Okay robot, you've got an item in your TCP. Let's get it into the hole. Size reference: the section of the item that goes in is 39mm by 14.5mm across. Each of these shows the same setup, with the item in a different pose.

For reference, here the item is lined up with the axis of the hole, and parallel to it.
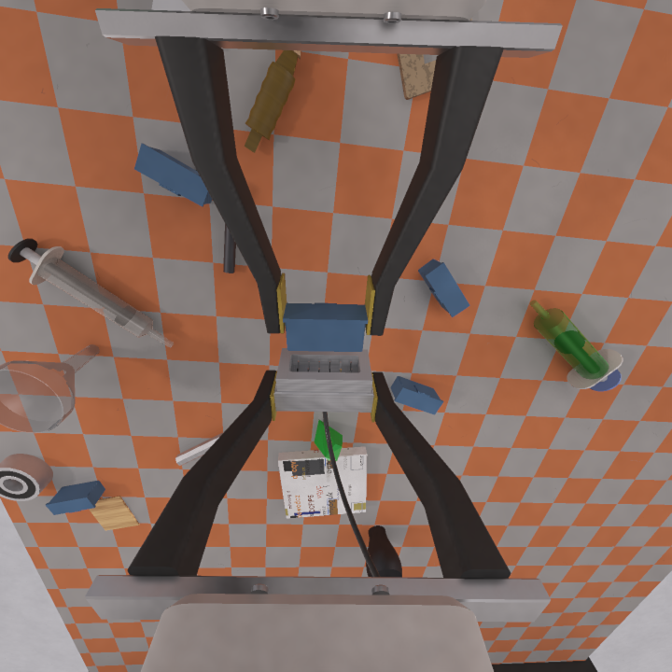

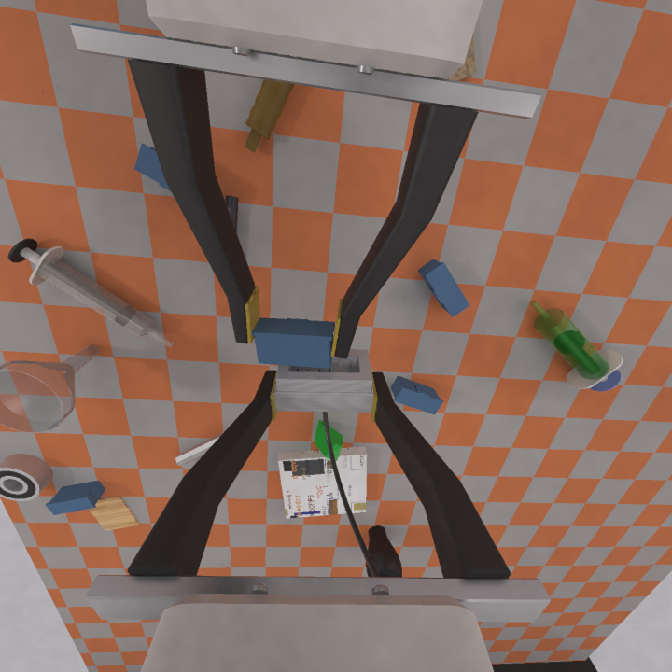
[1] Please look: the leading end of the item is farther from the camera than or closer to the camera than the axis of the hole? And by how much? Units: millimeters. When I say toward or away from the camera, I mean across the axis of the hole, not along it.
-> Closer, 1.0 mm
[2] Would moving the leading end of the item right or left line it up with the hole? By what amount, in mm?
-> Right, 15.4 mm
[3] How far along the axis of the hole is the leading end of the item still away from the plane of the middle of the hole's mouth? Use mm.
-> 5.0 mm

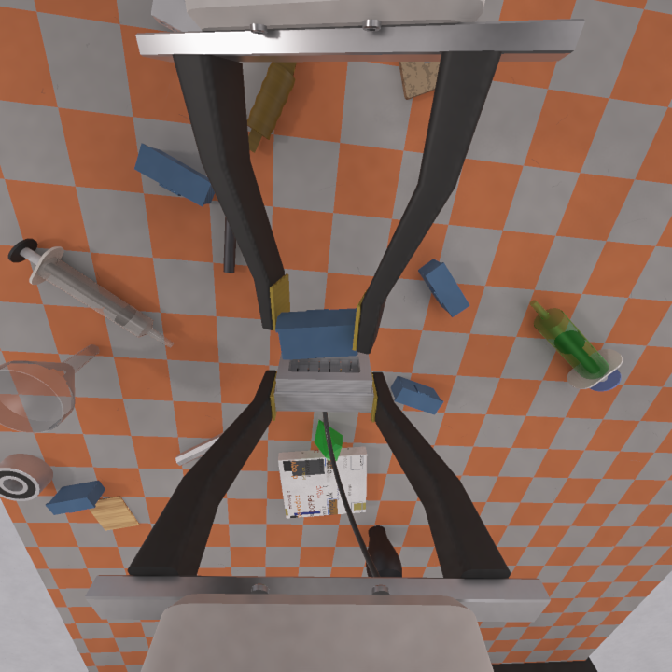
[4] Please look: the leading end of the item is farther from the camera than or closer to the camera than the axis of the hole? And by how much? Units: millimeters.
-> Closer, 2.0 mm
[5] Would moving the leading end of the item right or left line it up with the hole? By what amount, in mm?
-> Right, 2.7 mm
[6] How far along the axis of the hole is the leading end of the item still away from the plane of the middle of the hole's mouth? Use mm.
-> 11.3 mm

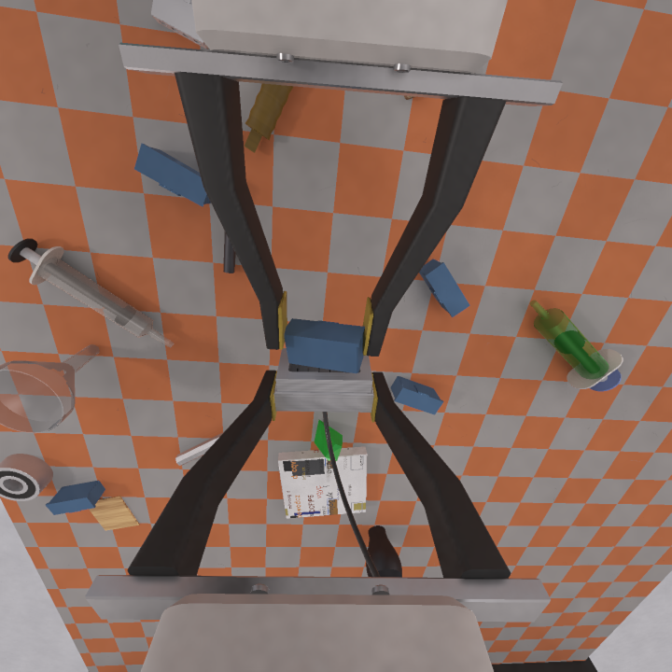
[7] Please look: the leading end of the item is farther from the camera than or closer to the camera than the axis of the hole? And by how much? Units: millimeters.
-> Closer, 2.1 mm
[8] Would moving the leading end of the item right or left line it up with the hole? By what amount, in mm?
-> Left, 0.7 mm
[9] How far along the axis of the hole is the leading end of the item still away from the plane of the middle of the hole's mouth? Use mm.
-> 4.2 mm

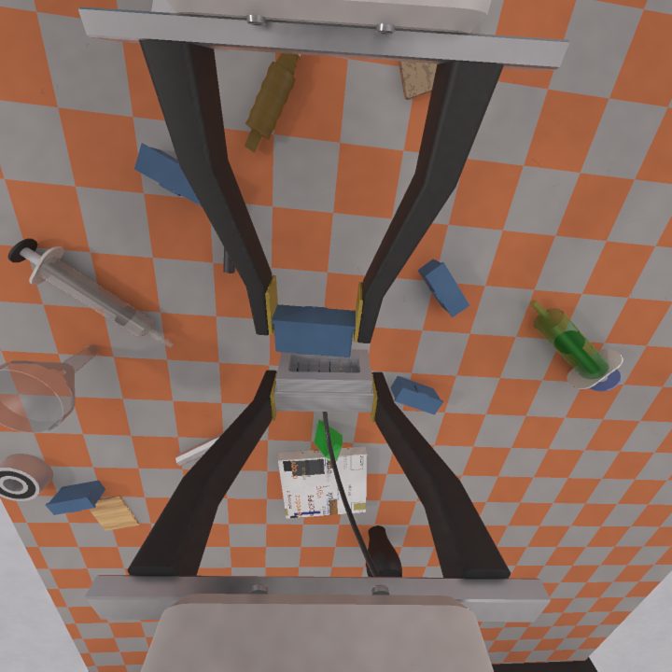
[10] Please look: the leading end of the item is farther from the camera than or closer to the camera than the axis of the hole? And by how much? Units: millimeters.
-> Closer, 0.1 mm
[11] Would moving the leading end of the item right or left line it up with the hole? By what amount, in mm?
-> Right, 5.9 mm
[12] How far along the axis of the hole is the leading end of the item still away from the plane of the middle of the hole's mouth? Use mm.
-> 11.9 mm

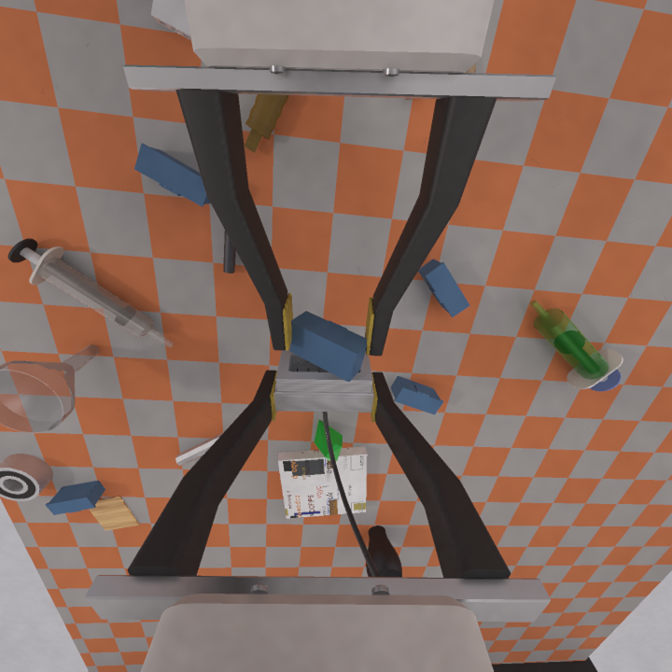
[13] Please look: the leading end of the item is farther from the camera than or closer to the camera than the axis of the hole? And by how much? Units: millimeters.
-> 0.0 mm
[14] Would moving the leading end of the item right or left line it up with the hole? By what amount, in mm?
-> 0.0 mm
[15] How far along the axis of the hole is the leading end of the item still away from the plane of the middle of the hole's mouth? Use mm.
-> 2.5 mm
